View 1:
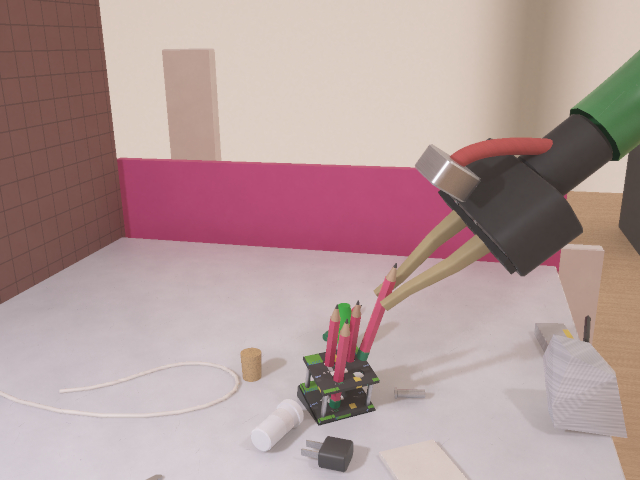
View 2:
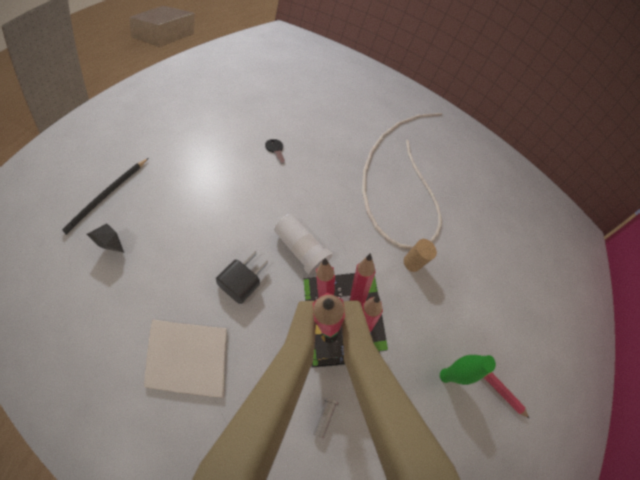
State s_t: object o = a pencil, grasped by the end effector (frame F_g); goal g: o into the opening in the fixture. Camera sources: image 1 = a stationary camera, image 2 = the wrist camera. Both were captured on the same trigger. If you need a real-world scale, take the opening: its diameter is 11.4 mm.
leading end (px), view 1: [361, 357]
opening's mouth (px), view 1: [358, 373]
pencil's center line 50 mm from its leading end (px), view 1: [376, 316]
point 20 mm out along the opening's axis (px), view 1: [361, 357]
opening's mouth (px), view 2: [329, 335]
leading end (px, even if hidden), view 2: [329, 328]
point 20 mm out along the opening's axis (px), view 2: [329, 328]
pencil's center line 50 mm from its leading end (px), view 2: [329, 321]
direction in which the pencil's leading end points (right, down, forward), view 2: [0.03, 0.35, 0.94]
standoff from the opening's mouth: 20.0 mm
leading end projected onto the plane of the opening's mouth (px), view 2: [329, 335]
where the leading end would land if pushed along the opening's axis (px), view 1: [358, 373]
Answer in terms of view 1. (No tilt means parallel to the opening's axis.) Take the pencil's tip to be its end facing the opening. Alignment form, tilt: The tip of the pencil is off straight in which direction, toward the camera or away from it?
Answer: The tip is off straight by 4° toward the camera.
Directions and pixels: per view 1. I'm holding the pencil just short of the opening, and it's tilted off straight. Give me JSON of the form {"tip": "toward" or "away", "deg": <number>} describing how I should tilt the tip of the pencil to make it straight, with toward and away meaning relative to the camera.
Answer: {"tip": "away", "deg": 4}
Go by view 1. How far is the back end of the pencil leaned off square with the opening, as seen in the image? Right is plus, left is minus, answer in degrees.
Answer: 8°
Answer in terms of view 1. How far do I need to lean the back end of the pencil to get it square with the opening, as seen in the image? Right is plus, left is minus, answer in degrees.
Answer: -8°
